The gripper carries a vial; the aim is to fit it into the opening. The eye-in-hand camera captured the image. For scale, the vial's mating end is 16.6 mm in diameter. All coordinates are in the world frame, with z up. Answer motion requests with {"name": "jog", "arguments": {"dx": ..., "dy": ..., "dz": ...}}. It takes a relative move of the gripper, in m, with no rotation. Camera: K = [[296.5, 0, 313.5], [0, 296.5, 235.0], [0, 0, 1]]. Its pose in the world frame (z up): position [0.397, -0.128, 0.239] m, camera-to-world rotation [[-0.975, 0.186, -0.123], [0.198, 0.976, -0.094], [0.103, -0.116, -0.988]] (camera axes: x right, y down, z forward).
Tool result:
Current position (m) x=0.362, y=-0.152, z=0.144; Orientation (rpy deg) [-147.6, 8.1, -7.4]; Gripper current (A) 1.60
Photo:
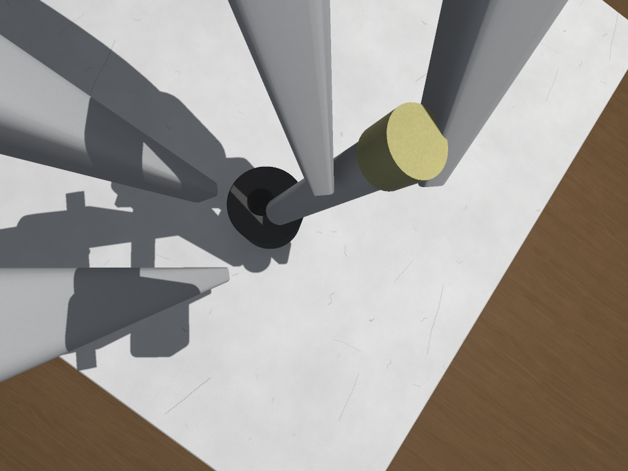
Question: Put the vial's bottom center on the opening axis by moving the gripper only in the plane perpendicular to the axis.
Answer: {"name": "jog", "arguments": {"dx": 0.010, "dy": -0.009, "dz": 0.000}}
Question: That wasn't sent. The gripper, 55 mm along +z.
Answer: {"name": "jog", "arguments": {"dx": 0.000, "dy": 0.000, "dz": 0.055}}
